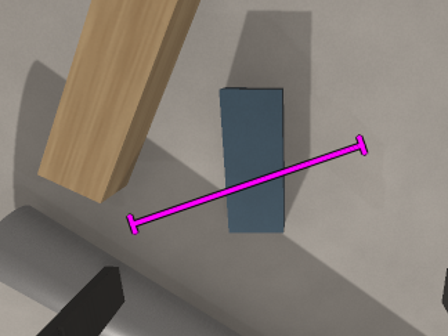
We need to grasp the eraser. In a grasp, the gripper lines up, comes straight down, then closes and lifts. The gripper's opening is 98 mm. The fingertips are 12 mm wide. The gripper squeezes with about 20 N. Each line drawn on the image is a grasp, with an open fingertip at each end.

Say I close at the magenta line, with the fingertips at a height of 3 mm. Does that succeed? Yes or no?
Yes
